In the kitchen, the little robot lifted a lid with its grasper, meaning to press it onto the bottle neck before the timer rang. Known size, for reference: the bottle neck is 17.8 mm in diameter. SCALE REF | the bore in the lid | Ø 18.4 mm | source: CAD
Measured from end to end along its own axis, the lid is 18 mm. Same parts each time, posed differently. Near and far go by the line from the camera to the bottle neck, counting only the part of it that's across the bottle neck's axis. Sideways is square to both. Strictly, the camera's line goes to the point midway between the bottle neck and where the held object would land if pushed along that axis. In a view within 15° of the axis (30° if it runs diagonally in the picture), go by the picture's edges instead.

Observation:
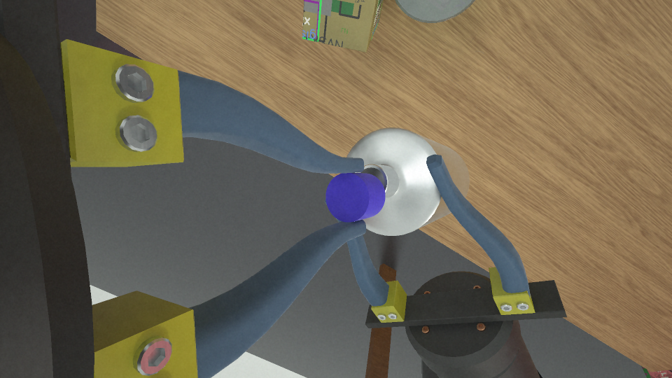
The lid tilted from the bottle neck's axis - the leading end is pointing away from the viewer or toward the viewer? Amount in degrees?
0 degrees
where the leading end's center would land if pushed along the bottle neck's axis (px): (369, 195)

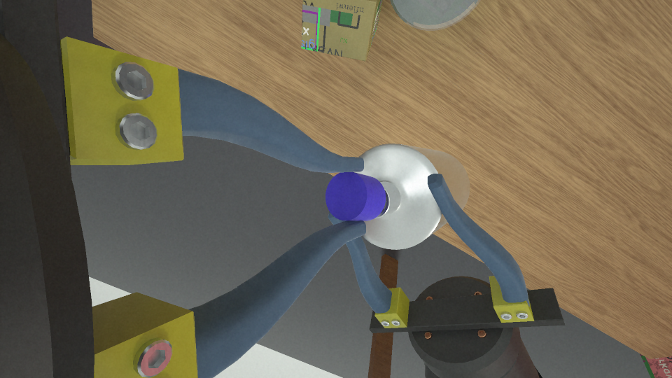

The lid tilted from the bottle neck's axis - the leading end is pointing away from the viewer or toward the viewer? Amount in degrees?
2 degrees toward
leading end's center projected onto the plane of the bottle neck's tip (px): (372, 196)

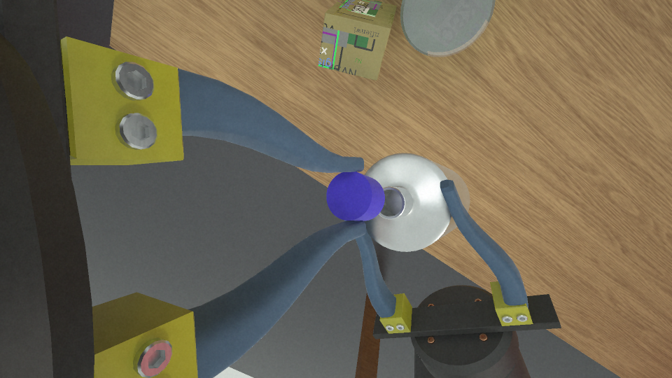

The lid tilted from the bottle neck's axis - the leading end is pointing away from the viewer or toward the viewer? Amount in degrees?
3 degrees away
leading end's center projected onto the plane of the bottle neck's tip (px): (381, 198)

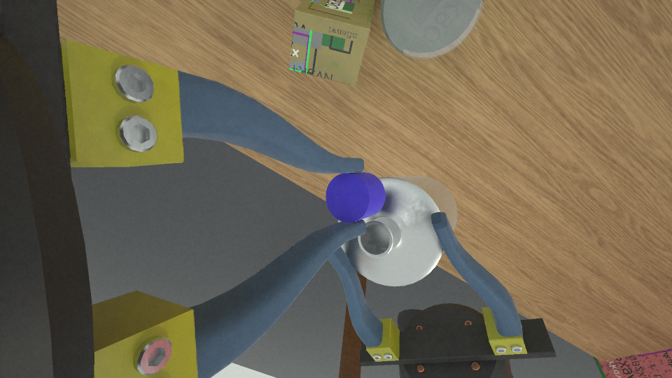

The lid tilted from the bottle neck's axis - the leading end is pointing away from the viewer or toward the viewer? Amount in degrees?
6 degrees toward
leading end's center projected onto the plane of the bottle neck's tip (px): (365, 194)

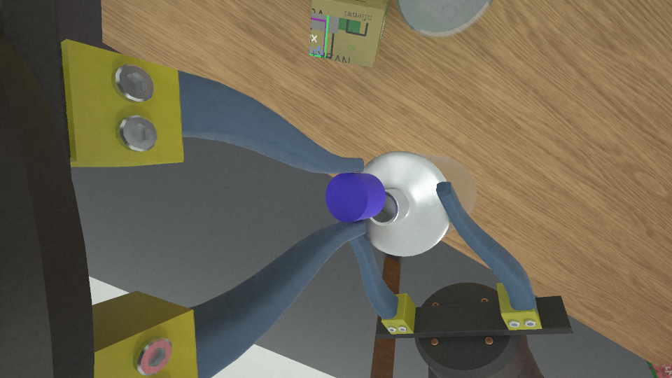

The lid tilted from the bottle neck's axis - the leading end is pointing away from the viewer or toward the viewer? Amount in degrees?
1 degree toward
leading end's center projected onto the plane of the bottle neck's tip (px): (375, 193)

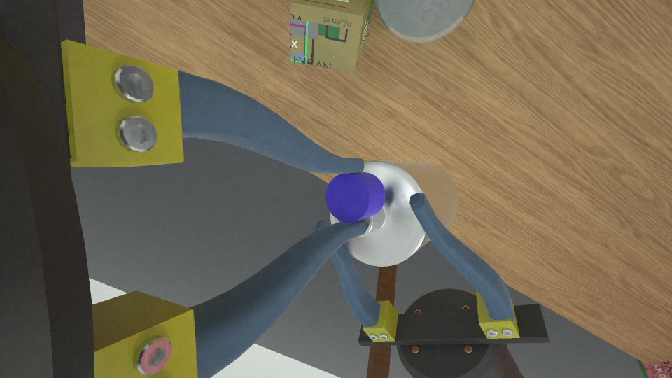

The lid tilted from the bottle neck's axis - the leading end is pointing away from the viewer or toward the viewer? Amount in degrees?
0 degrees
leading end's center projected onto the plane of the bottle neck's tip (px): (367, 194)

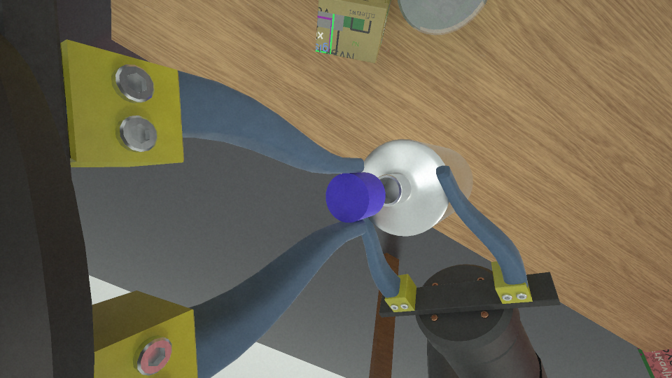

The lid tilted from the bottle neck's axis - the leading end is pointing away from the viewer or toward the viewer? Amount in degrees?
0 degrees
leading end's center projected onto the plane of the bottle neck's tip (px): (386, 190)

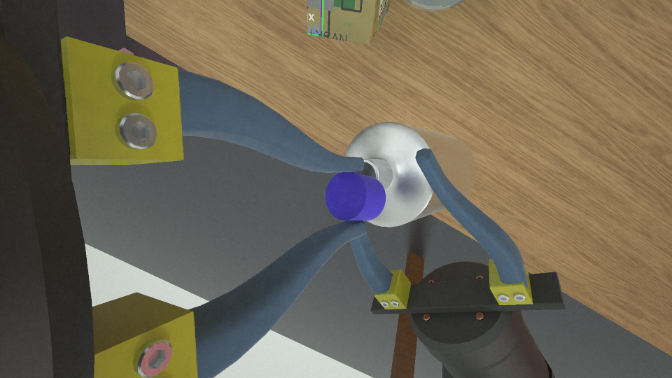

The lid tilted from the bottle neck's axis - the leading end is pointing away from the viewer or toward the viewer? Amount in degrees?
2 degrees away
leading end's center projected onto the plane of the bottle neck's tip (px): (375, 196)
